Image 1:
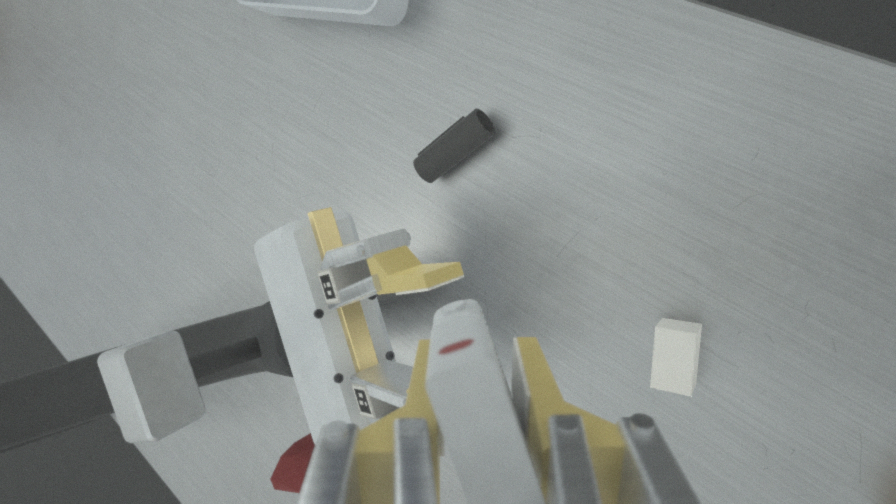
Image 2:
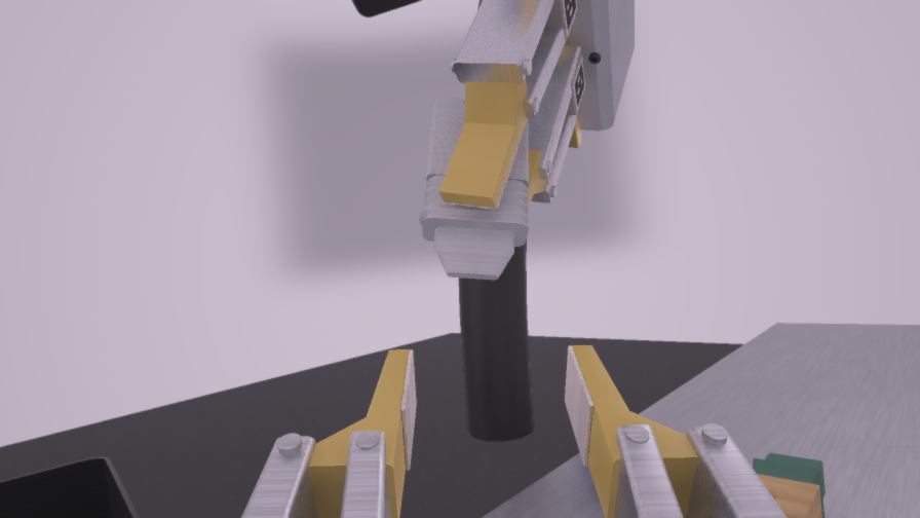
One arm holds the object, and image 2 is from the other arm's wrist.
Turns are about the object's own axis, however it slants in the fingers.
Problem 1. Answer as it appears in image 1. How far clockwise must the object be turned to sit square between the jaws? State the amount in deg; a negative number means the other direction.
+18

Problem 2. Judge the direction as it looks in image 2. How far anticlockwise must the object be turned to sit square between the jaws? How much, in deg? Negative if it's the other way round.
+18

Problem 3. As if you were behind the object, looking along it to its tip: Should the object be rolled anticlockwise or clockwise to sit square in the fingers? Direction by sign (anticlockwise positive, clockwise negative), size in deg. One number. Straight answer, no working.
-18

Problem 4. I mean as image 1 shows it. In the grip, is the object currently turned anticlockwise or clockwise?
anticlockwise
